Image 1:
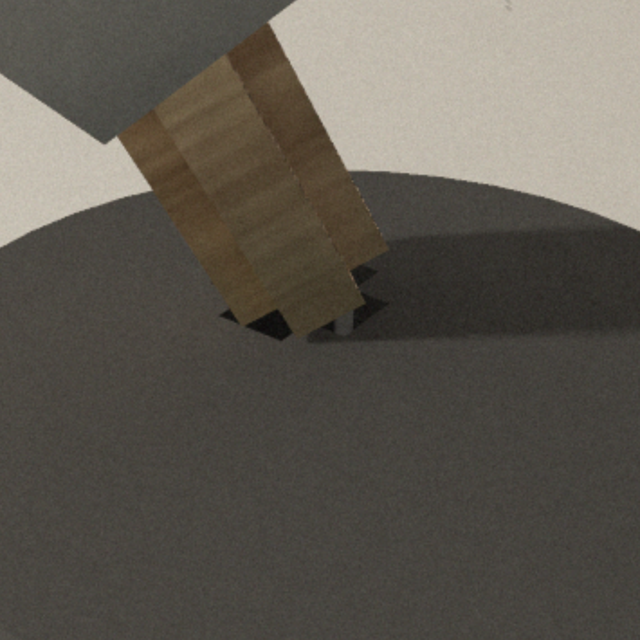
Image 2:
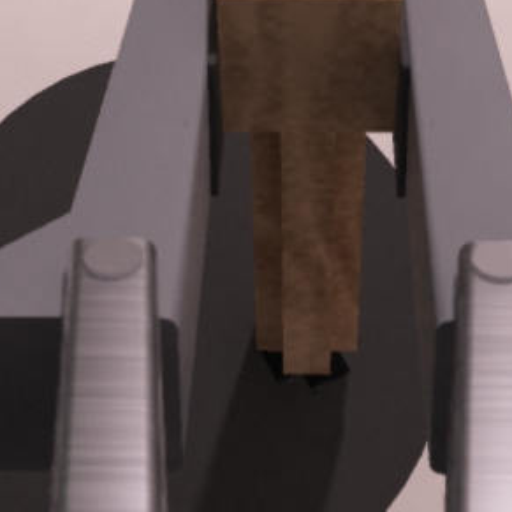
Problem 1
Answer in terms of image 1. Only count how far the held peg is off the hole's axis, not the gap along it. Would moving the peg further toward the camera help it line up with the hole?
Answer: No
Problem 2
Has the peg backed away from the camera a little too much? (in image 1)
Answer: No
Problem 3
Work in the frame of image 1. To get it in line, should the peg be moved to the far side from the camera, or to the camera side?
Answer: To the far side from the camera, 1.3 mm.
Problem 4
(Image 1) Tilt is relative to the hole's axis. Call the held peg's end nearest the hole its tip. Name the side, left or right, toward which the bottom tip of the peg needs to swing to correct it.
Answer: left
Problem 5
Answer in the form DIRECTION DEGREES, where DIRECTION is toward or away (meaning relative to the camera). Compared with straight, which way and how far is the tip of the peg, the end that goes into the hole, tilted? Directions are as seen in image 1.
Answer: away 26
